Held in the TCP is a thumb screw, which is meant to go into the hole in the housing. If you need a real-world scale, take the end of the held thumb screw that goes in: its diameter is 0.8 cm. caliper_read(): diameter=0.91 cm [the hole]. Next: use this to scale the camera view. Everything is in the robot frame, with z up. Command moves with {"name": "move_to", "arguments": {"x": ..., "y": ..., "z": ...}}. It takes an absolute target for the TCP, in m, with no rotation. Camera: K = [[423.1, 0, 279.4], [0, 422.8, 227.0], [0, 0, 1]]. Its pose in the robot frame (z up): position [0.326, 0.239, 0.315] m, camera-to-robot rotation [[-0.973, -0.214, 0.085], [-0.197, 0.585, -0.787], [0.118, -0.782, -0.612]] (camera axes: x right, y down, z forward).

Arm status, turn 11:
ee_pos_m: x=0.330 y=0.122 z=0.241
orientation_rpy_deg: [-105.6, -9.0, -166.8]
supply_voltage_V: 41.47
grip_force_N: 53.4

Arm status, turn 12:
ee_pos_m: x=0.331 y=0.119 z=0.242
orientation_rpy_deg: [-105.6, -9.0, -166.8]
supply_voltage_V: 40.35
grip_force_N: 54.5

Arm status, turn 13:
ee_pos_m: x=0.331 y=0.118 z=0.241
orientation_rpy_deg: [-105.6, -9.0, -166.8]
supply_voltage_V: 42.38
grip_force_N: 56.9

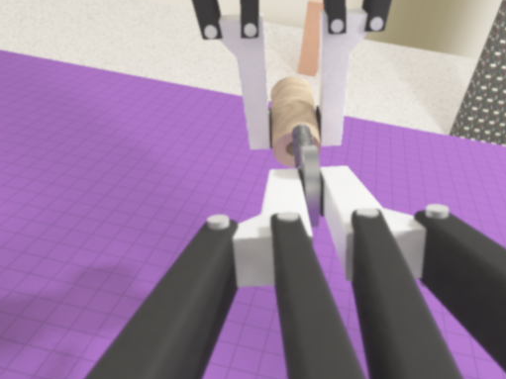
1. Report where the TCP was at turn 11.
x=0.330 y=0.122 z=0.241
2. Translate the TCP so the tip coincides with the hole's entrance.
{"name": "move_to", "arguments": {"x": 0.332, "y": 0.112, "z": 0.230}}
